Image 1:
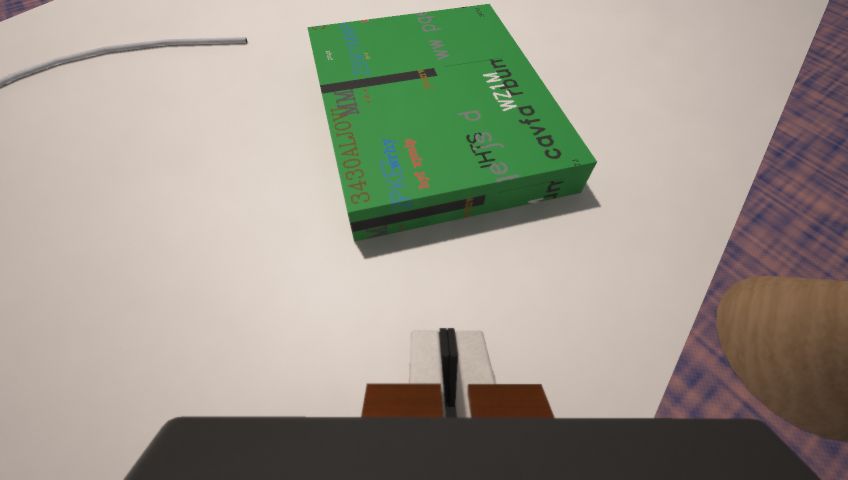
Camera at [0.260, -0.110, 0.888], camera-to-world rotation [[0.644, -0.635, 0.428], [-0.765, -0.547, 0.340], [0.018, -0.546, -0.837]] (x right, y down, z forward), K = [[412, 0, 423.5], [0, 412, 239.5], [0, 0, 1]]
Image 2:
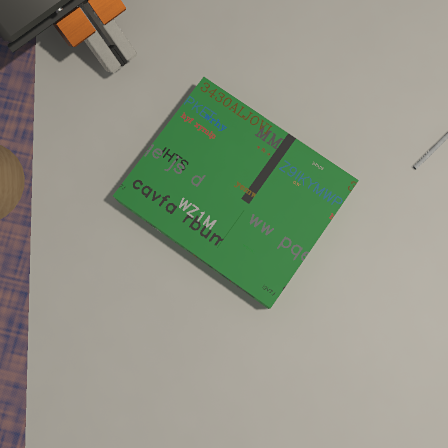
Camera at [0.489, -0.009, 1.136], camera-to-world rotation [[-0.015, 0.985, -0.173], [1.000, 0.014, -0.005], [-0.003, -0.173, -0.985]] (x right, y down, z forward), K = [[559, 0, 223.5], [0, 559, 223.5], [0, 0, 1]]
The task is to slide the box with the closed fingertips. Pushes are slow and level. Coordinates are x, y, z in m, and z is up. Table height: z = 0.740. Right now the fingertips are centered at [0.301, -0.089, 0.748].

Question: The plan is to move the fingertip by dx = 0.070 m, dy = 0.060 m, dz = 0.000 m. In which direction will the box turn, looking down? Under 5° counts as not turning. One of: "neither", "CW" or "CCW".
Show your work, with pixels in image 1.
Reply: The push goes from [445, 352] to [438, 157].
In image 1, it goes mostly up.
The center of mass is at [432, 103].
The push's line passes through the center of mass.
Pushing up, through the center of mass, slides it with almost no turn.
Answer: neither
